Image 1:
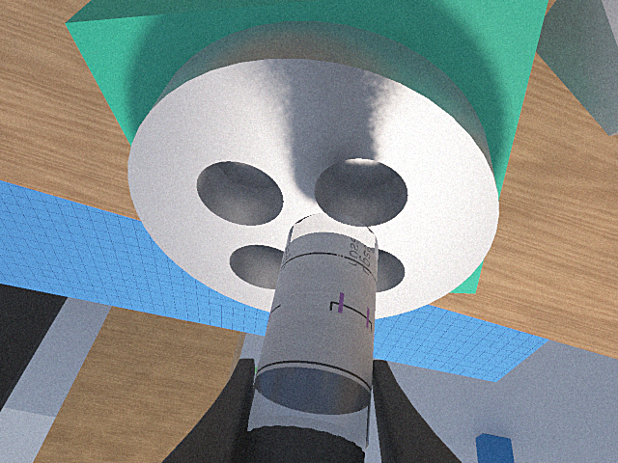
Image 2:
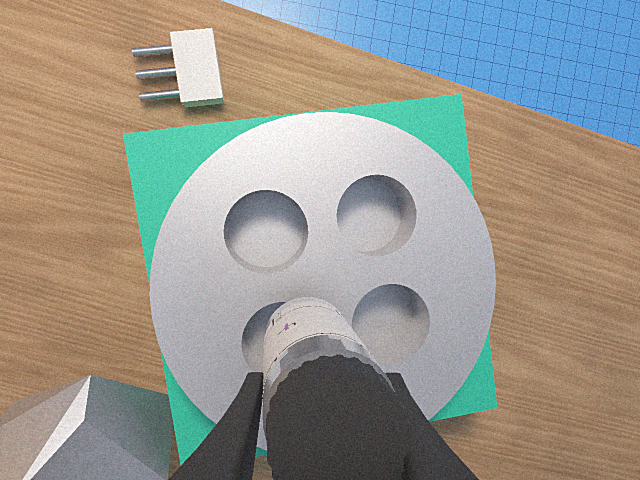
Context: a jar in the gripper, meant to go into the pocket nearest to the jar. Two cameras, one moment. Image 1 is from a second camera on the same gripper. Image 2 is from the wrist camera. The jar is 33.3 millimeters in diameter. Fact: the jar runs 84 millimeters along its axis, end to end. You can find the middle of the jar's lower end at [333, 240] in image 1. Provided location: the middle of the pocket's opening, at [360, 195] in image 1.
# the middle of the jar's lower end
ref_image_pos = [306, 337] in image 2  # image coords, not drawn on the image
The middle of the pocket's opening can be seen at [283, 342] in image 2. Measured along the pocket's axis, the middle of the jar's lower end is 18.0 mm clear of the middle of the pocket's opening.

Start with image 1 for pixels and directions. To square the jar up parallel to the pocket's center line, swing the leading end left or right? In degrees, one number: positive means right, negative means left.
0

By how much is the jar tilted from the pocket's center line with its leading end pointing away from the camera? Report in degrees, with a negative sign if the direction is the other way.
0

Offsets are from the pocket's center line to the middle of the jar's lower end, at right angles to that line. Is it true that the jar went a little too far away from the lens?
Yes

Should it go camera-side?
Yes.

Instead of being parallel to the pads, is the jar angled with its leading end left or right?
Right
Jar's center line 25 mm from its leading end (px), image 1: [325, 297]
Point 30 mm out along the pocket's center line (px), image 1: [354, 256]
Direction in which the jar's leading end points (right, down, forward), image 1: [0.14, -0.75, 0.65]
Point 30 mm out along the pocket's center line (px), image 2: [286, 365]
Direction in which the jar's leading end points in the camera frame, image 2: [-0.12, -0.06, 0.99]
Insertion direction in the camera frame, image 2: [-0.12, -0.06, 0.99]
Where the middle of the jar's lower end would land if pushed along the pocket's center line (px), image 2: [302, 326]
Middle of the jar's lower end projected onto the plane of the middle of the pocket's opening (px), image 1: [337, 205]
